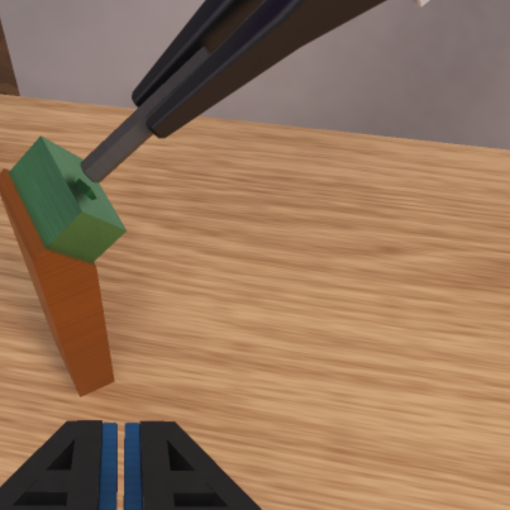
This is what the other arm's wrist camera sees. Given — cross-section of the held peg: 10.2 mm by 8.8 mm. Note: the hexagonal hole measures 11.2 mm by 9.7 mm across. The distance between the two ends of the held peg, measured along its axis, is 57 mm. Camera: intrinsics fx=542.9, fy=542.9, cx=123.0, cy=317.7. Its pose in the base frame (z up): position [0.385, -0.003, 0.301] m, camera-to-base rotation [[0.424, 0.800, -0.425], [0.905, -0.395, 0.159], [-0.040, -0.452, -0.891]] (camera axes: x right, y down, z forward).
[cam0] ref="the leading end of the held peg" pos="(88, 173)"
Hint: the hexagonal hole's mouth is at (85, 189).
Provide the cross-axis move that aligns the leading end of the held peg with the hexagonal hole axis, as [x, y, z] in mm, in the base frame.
[6.1, -1.5, 2.0]
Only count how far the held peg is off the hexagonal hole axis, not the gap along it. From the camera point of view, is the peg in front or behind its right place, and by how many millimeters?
Behind, 6 mm
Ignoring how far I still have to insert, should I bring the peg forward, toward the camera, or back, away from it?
I should bring it forward.
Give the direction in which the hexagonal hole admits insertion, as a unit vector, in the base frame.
[0.00, -0.80, -0.61]
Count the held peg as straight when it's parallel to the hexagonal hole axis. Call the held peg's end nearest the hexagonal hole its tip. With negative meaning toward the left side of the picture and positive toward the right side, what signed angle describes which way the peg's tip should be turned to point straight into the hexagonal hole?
+3°
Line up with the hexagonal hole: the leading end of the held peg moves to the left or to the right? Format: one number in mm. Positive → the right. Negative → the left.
3
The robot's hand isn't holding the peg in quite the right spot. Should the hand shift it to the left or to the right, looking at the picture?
It should shift it to the right.
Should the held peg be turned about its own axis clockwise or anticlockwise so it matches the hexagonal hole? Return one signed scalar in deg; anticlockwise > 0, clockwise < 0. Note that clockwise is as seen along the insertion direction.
7
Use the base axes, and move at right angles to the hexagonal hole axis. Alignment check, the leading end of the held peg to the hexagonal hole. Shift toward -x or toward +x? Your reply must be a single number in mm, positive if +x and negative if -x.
6
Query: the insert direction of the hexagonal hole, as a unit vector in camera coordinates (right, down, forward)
[-0.70, 0.59, 0.41]
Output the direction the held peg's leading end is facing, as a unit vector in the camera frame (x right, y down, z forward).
[-0.73, 0.54, 0.41]
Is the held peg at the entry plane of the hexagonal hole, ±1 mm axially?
No
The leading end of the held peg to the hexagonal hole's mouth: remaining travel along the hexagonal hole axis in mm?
3 mm
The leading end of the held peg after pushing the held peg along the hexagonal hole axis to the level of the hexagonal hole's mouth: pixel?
(83, 179)
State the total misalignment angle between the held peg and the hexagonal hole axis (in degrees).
3°
